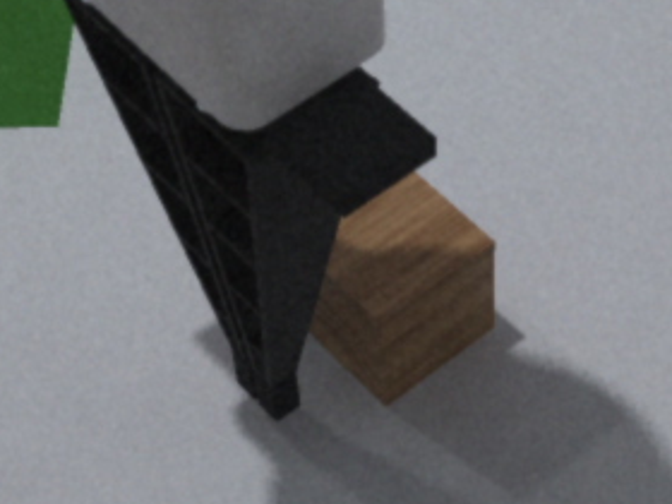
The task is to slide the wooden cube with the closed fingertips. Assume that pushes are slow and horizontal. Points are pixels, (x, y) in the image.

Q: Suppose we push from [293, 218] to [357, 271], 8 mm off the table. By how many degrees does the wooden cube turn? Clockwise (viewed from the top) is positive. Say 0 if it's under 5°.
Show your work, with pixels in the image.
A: In the image, it goes mostly right.
The center of mass is at [391, 281]. Projected to the push's height, it's at [393, 303].
The push's line passes through the center of mass.
Pushing right, through the center of mass, slides it with almost no turn.
Answer: 0
